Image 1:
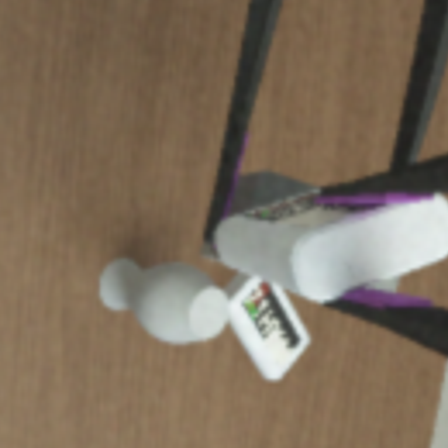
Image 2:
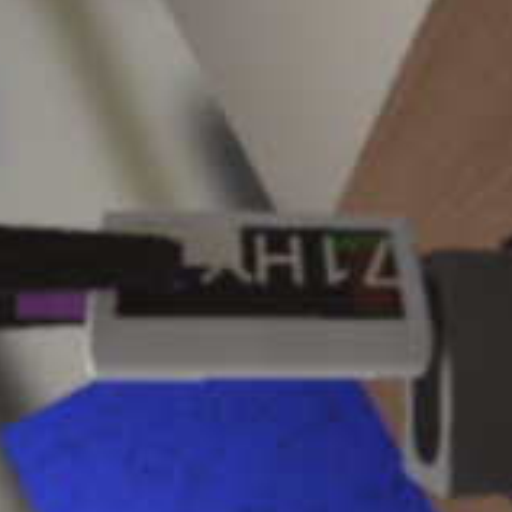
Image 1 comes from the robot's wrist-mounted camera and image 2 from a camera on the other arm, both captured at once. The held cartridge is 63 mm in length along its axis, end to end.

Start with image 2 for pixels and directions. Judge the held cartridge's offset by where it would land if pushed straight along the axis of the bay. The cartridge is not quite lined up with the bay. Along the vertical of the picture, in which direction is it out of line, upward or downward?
Upward
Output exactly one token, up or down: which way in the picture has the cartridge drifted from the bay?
up
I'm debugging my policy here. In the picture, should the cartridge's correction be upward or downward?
Downward
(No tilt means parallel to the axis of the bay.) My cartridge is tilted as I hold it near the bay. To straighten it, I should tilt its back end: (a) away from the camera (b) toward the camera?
b
